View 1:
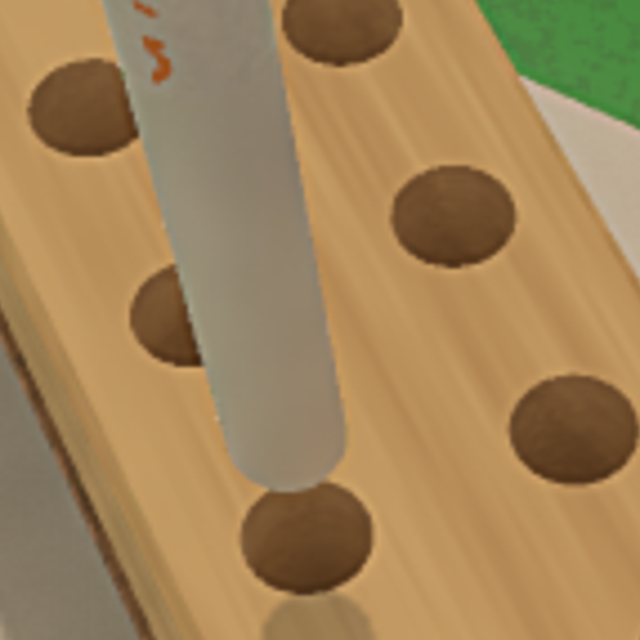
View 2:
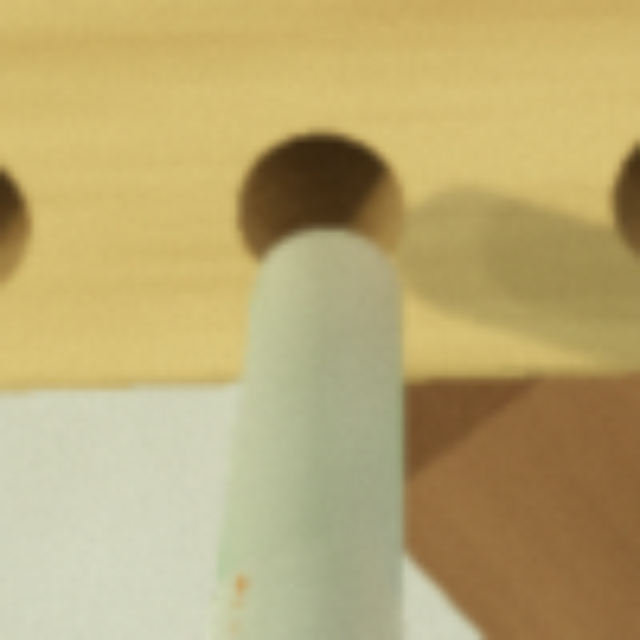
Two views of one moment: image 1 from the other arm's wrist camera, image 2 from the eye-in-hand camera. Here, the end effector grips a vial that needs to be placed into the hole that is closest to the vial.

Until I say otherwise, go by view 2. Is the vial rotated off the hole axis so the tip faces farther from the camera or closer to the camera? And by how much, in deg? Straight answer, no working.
Closer, 0.2°
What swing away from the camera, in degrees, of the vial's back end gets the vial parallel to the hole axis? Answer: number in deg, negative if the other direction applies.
-0.2
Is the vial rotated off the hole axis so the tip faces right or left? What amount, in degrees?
Right, 0.2°
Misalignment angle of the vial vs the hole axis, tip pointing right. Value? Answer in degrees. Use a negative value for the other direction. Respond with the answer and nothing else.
0.2
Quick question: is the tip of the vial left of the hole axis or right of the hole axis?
Right
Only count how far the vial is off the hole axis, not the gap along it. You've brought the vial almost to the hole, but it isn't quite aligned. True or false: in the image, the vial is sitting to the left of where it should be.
False
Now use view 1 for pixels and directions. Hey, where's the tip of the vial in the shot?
x=288, y=445
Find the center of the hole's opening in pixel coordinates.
x=307, y=536
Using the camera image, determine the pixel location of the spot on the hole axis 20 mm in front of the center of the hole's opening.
x=274, y=392
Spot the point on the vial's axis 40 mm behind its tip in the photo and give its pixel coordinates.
x=198, y=49
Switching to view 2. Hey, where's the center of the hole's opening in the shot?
x=321, y=211
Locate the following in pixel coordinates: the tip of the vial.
x=328, y=294
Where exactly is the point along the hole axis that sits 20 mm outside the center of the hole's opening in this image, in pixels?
x=312, y=332
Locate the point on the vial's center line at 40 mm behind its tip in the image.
x=307, y=619
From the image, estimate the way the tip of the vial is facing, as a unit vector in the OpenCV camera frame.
[0.01, -0.26, 0.97]
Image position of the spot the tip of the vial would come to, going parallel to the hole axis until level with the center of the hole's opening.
x=333, y=211
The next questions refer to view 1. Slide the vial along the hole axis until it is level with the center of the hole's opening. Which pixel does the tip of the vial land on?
x=310, y=543
